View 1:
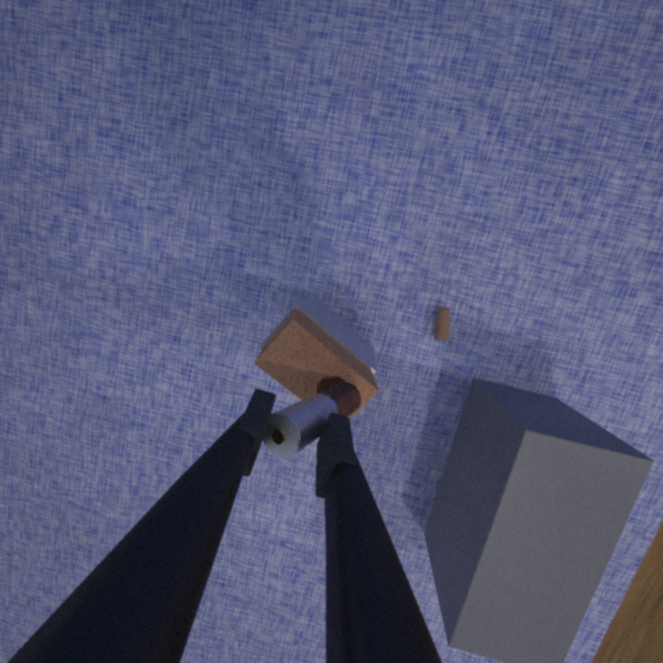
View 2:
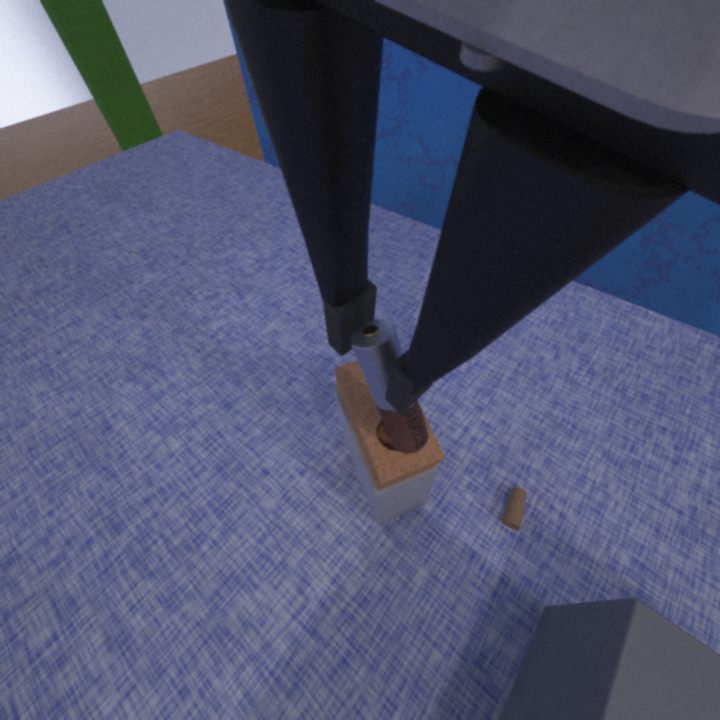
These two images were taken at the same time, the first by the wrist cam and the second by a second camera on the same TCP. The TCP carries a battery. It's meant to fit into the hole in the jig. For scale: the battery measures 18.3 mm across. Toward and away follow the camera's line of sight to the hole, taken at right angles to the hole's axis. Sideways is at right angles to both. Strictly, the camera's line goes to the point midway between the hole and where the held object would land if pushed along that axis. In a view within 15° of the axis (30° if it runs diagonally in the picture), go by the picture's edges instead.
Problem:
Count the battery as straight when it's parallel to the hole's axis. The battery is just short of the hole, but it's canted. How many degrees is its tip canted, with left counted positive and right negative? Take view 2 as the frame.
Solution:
-28°
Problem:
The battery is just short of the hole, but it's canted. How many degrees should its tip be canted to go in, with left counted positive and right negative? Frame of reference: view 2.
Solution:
+28°
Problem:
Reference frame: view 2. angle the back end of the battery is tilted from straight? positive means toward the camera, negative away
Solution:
-14°
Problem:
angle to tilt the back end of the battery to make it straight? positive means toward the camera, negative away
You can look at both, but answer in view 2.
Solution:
+14°
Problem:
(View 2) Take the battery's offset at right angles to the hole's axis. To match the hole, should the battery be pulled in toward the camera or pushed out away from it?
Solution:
Pushed out
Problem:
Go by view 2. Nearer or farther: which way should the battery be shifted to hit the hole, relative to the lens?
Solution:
Farther
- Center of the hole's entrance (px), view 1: (332, 390)
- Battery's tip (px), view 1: (346, 397)
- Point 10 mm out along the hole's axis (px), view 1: (333, 399)
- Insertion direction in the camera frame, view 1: [-0.02, -0.29, 0.96]
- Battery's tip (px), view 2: (409, 438)
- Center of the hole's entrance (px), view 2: (395, 431)
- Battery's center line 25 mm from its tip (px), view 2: (397, 403)
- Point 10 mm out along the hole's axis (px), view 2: (397, 425)
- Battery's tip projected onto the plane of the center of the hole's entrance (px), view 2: (408, 440)
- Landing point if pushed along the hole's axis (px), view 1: (345, 392)
